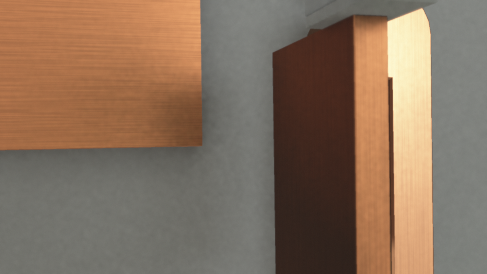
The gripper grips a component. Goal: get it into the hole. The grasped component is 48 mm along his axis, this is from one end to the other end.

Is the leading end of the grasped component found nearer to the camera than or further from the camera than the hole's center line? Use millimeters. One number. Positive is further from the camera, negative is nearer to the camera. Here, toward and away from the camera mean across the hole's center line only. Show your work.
Leading end at (285, 164), hole at (379, 187)
Gap along the axis ≈ 0.1 mm
Pushed straight in, it lands at (285, 164)
Its miss has a component of 95.9 px nearer to the camera
Scale that way ≈ 3.42 px/mm
Offset = 95.9 / 3.42 = 28.0 mm
So: -28.0
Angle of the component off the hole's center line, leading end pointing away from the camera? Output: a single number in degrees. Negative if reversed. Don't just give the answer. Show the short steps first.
If it were straight, the component would be seen about 19° from end-on
It's seen about 19° from end-on
Its tail end leans 19 - 19 = 0°
So: 0
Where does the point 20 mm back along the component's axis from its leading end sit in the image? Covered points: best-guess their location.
(314, 168)
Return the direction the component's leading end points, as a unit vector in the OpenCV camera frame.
[-0.26, 0.00, 0.97]
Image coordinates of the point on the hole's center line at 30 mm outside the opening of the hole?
(444, 198)
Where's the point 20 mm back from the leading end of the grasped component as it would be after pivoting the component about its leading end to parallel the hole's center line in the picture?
(314, 168)
